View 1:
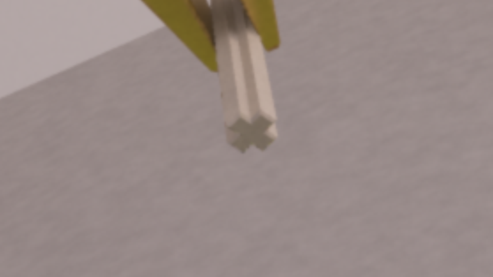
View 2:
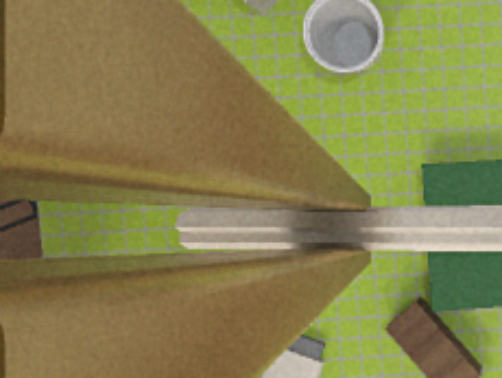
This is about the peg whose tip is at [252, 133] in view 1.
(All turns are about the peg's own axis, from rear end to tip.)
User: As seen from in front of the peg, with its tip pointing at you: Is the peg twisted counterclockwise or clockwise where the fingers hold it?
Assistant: counterclockwise
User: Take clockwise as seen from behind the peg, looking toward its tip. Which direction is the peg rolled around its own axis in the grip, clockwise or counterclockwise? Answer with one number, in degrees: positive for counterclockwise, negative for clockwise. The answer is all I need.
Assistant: -26.0
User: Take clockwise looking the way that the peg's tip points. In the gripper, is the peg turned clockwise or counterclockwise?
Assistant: clockwise
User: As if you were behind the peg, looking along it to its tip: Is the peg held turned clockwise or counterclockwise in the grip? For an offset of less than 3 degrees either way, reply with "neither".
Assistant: clockwise
